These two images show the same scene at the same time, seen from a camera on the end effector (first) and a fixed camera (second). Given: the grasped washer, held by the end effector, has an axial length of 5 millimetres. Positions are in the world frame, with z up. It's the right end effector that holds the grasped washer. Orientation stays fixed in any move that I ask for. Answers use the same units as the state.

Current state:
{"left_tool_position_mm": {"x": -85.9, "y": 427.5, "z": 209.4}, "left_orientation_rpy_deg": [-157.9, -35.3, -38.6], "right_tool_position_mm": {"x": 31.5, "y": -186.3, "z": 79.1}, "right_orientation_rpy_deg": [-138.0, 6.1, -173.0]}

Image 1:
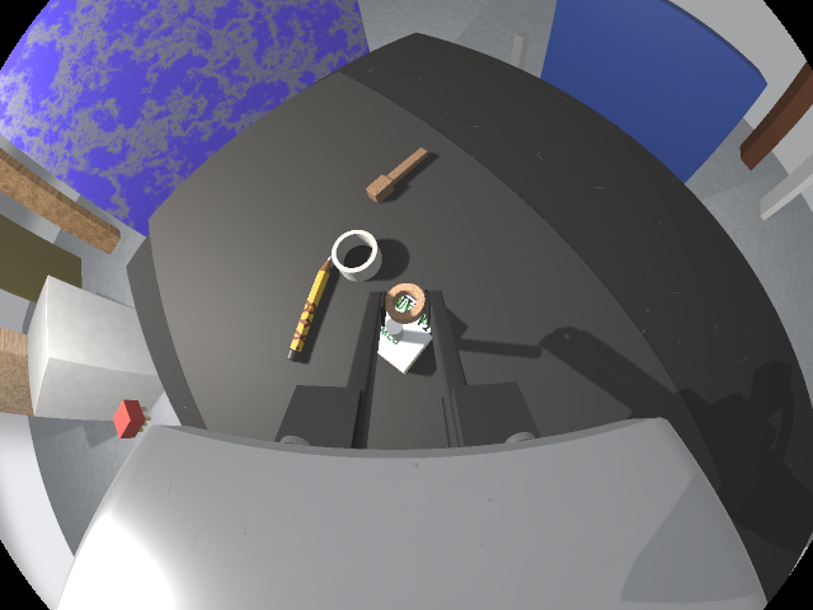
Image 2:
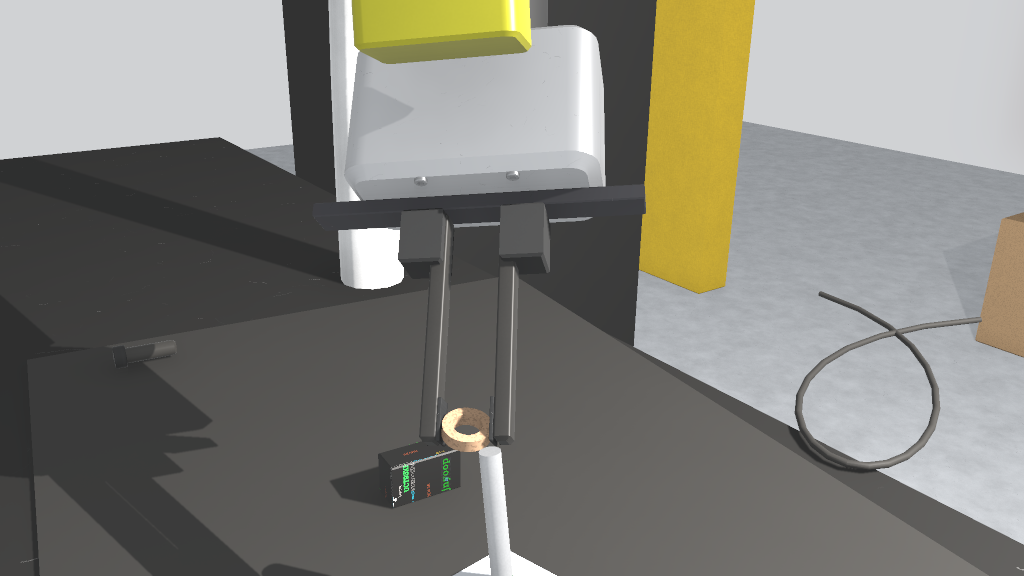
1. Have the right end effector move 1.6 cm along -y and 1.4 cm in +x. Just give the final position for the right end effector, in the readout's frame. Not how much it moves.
{"x": 45.5, "y": -202.3, "z": 79.1}
